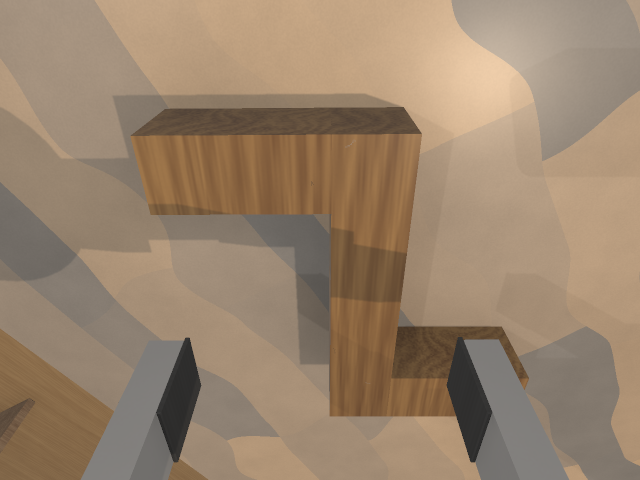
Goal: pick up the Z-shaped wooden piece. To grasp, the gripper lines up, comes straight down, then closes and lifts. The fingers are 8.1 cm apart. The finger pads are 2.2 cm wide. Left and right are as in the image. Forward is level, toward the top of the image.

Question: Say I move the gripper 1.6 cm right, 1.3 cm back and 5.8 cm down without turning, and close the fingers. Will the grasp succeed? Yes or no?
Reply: Yes
